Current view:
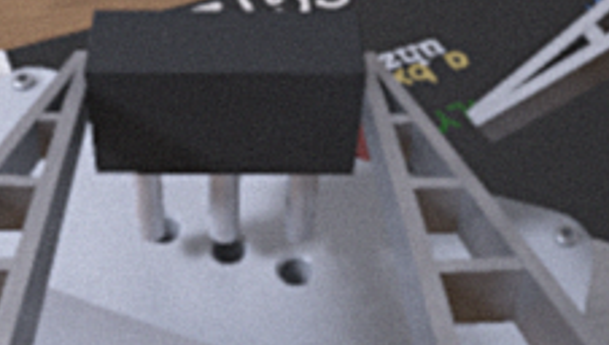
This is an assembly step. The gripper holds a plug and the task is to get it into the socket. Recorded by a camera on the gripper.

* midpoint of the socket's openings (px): [229, 248]
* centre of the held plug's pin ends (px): [224, 231]
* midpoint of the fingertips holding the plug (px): [225, 69]
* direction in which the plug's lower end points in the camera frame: [0.01, 0.79, 0.62]
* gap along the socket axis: 7.5 mm
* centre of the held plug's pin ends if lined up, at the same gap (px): [229, 221]
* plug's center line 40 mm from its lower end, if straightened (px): [225, 45]
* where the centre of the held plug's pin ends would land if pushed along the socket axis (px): [224, 259]

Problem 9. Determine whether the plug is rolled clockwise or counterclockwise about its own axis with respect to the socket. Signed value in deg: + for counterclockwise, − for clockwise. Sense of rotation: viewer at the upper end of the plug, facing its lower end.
22

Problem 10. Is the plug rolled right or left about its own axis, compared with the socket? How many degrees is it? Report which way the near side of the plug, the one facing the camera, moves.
right, 22°

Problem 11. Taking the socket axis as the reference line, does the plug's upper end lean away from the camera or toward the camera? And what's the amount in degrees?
0°

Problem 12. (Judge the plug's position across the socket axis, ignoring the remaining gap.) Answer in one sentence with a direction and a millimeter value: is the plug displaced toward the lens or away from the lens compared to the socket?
It is displaced 2.3 mm toward the lens.

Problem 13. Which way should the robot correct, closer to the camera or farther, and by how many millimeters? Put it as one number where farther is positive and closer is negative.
+2.3 mm

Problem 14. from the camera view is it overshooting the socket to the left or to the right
to the left

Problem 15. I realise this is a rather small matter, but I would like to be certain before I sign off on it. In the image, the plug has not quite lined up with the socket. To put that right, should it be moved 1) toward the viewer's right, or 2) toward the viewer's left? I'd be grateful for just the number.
1
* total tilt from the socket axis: 0°
